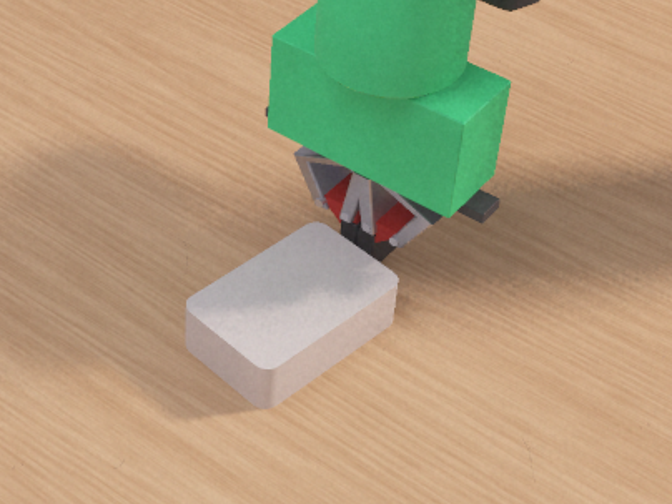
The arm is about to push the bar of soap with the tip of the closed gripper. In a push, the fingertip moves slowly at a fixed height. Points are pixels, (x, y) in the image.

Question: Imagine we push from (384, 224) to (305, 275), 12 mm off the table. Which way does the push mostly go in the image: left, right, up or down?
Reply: left

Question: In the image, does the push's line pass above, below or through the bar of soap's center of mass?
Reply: Above it

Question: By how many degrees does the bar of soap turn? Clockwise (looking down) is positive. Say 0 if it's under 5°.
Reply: -13
